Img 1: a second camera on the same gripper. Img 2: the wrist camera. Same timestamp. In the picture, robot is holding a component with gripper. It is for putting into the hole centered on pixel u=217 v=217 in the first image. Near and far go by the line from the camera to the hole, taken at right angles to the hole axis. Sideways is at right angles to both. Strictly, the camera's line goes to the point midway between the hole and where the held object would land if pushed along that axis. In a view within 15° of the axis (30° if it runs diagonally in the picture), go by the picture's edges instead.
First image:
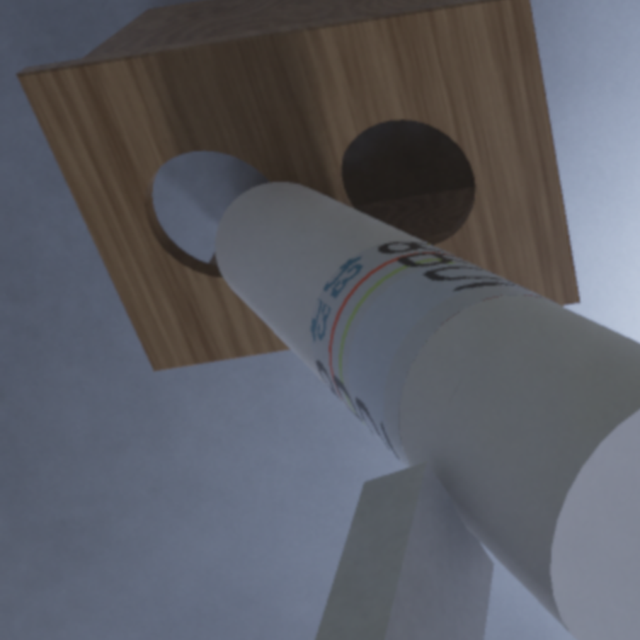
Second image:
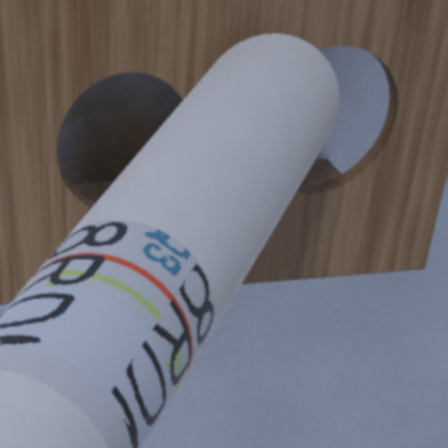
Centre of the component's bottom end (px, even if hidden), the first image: [281, 246]
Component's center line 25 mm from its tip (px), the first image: [327, 278]
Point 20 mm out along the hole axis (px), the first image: [182, 274]
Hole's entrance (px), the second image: [323, 123]
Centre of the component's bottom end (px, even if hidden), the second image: [268, 104]
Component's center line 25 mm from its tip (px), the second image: [212, 183]
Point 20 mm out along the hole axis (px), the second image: [364, 161]
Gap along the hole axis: 4.4 mm
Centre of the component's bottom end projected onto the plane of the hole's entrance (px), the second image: [261, 98]
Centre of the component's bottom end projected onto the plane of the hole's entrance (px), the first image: [287, 234]

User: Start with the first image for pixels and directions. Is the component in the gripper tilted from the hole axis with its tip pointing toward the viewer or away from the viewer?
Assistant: Away

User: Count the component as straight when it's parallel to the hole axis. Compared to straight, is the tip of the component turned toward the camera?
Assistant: No
